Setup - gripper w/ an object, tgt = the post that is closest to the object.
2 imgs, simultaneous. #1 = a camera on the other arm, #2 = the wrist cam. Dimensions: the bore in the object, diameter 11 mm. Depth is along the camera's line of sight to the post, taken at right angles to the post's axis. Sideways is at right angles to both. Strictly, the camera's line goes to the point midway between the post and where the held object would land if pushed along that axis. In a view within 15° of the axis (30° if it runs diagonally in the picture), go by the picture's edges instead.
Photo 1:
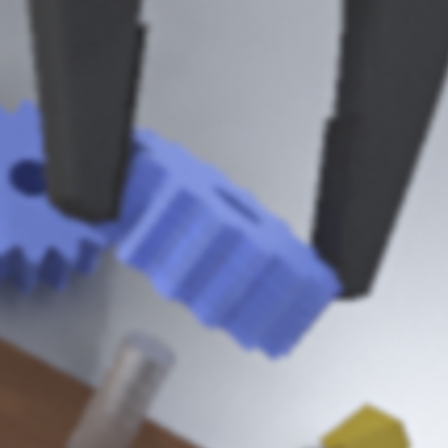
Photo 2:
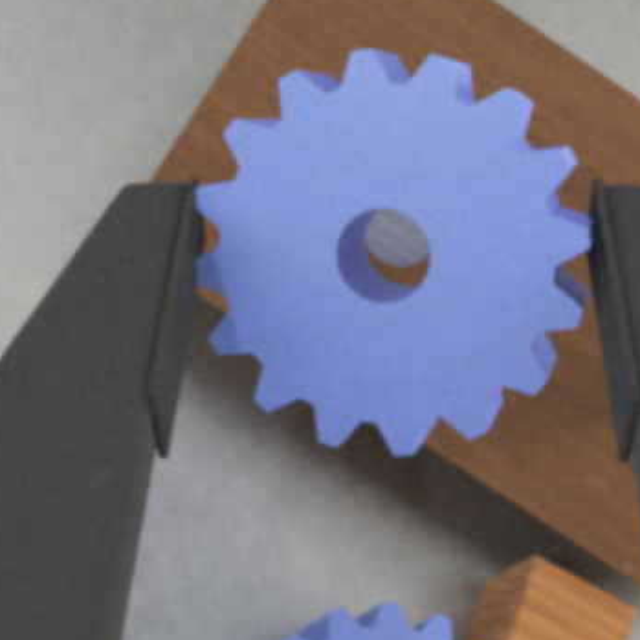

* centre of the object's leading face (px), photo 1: (185, 273)
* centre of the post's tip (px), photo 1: (151, 347)
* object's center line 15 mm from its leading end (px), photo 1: (234, 208)
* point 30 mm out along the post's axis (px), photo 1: (224, 209)
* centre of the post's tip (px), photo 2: (401, 228)
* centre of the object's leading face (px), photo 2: (407, 243)
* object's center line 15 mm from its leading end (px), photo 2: (384, 255)
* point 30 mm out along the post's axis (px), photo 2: (402, 250)
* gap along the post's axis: 15.9 mm
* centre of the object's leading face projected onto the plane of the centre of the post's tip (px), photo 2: (406, 232)
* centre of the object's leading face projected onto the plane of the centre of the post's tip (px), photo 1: (147, 344)
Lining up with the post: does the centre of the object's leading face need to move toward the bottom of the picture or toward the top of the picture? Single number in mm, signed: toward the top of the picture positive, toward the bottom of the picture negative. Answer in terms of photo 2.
0.6
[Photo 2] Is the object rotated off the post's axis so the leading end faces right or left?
right
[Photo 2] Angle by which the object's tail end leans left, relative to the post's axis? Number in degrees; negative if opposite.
11
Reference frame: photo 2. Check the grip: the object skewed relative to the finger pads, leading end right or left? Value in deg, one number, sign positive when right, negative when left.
11
